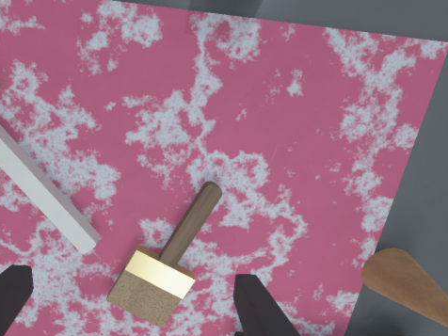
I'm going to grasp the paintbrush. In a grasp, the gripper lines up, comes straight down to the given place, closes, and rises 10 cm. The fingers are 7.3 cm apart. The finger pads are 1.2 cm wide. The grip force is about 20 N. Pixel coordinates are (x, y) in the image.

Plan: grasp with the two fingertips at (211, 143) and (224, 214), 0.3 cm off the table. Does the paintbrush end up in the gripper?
No
